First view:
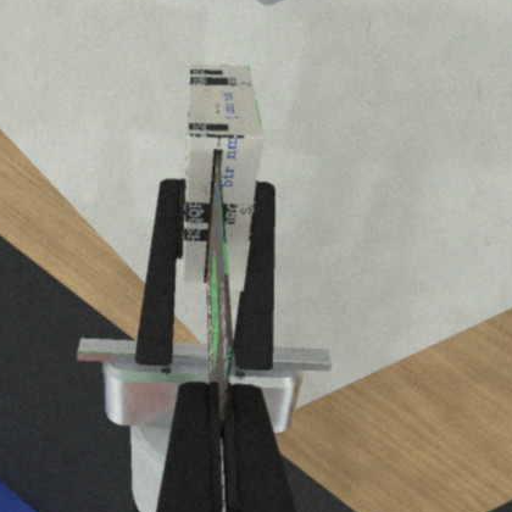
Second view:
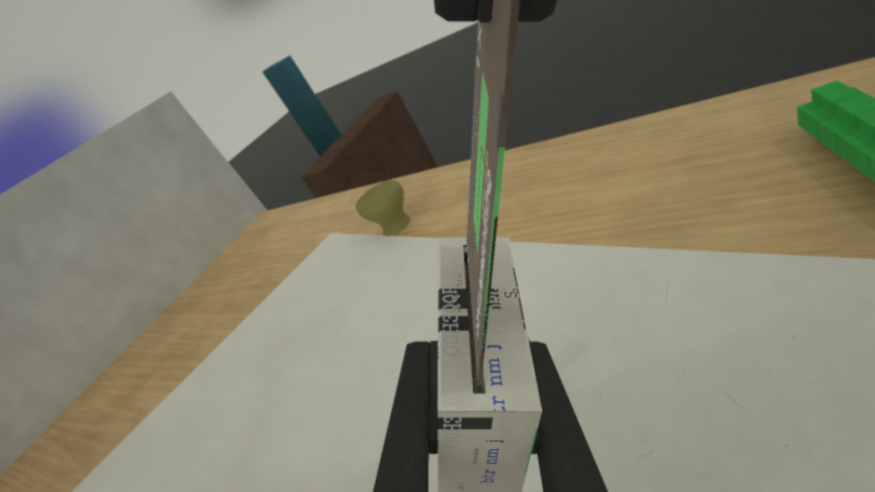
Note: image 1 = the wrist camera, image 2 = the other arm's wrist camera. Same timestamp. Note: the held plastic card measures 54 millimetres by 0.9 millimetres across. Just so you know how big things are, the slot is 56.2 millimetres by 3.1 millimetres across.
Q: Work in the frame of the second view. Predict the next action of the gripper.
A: It's lined up and straight, so guide it straight in.
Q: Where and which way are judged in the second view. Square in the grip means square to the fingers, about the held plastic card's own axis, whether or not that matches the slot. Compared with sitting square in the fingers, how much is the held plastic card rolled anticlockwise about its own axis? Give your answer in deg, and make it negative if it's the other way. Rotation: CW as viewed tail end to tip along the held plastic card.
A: 0
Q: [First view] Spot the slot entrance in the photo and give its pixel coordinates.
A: (212, 221)
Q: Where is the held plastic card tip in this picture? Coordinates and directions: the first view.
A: (212, 224)
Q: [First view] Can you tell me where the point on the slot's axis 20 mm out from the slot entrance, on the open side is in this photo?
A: (213, 255)
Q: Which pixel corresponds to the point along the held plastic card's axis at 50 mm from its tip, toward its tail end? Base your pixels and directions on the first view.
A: (216, 322)
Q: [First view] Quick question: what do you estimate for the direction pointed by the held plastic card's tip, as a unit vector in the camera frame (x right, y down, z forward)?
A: [0.05, -0.62, 0.78]
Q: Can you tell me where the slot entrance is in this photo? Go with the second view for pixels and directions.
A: (472, 307)
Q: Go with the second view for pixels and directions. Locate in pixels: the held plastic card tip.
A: (472, 303)
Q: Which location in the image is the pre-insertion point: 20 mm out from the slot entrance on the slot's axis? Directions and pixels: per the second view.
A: (476, 252)
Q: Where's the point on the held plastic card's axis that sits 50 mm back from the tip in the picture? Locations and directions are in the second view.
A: (483, 138)
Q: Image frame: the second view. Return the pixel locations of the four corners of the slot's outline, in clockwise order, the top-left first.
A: (462, 244), (472, 244), (485, 393), (472, 393)
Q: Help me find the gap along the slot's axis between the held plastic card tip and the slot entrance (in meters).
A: 0.002 m
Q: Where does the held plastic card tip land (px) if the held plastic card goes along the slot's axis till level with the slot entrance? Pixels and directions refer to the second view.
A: (472, 307)
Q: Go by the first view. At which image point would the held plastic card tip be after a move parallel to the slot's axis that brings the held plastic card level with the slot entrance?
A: (212, 221)
